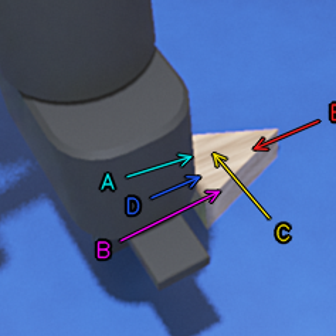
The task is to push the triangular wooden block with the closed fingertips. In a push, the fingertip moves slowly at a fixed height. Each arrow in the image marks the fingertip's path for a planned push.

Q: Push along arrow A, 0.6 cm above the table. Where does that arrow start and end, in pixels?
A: From (127, 176) to (190, 156)

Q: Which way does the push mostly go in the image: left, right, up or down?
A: right

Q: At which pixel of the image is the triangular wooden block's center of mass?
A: (216, 169)

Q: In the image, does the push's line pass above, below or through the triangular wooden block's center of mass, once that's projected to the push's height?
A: Above it

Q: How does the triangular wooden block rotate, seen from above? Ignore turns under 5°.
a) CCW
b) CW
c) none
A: b
